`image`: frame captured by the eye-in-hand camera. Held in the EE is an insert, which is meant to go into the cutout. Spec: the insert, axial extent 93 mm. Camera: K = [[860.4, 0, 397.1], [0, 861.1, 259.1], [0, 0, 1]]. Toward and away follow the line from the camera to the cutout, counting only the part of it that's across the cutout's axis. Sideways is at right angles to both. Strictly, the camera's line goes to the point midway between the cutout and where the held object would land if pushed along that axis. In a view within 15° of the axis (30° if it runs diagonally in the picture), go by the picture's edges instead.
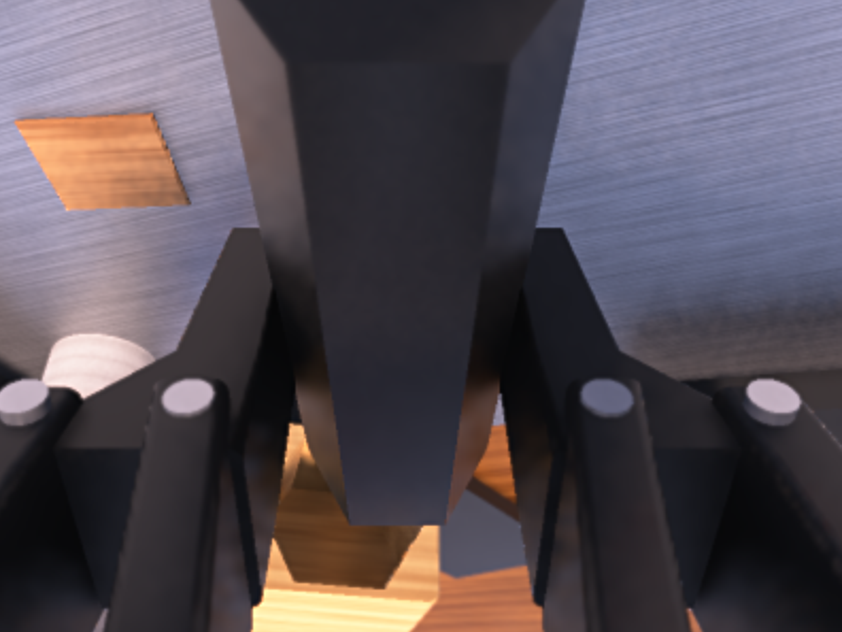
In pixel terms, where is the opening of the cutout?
(344,508)
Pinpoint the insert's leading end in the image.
(397,448)
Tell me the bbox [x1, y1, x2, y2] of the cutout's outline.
[260, 434, 424, 588]
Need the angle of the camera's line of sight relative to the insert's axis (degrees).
22
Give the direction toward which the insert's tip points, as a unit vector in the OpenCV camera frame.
[0.00, 0.57, 0.82]
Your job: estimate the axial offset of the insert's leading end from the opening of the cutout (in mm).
26.4
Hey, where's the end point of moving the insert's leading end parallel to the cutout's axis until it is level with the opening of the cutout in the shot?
(367,508)
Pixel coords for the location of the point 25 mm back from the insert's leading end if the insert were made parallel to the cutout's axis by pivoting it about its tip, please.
(435,372)
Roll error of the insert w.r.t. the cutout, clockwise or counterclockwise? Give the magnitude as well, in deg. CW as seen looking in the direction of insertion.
1 degree counterclockwise
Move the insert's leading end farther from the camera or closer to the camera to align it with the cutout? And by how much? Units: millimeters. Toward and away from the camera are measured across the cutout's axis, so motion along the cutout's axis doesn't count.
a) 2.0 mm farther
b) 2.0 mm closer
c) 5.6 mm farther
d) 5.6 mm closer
b
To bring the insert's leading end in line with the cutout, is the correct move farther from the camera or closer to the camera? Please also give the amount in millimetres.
2.0 mm closer
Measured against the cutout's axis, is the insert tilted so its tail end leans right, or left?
Left
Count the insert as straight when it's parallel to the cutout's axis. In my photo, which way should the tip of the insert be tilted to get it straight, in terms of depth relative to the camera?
Toward the camera
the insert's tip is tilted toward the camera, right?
no
